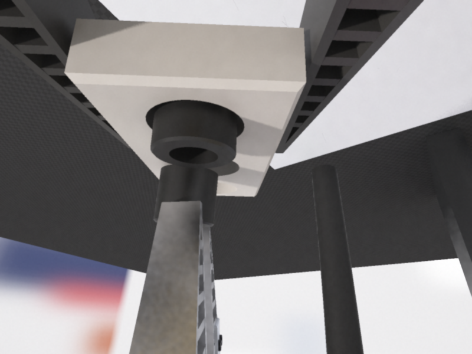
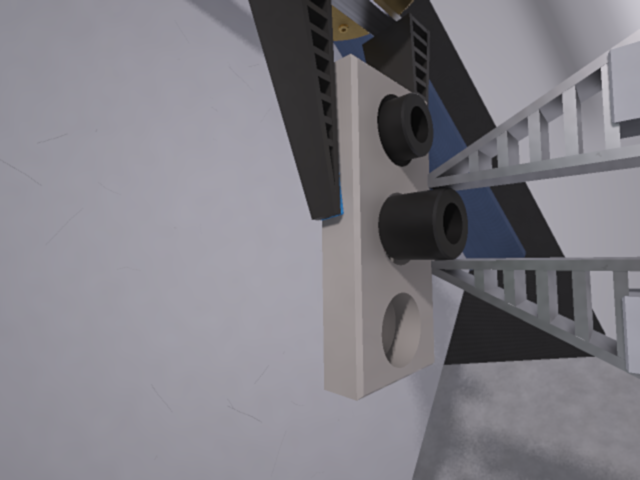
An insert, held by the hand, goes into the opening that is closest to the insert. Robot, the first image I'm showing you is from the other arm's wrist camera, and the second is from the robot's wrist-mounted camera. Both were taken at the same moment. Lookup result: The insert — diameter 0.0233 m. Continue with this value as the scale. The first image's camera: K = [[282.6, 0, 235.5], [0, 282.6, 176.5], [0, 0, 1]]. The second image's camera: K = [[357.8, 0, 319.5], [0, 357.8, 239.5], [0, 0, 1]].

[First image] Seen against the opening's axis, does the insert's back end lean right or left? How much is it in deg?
left, 2°
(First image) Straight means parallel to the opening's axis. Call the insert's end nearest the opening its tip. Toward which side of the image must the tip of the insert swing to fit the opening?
Left
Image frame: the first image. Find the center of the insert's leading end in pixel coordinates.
[189, 173]
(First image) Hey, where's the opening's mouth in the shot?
[206, 166]
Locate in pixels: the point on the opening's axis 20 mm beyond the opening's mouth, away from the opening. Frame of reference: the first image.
[203, 215]
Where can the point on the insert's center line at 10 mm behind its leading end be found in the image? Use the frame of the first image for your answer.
[187, 197]
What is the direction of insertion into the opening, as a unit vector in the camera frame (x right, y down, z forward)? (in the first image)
[0.03, -0.96, 0.28]
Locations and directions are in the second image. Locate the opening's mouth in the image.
[400, 228]
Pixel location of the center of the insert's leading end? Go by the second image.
[397, 227]
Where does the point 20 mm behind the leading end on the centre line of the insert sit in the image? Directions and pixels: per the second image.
[451, 223]
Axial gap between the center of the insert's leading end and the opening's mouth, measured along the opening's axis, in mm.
3.0 mm
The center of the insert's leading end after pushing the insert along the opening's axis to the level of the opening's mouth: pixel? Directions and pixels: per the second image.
[390, 228]
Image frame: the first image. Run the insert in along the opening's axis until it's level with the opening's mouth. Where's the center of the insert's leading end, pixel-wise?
[190, 166]
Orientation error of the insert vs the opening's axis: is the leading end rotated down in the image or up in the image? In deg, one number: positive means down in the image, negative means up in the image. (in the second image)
0
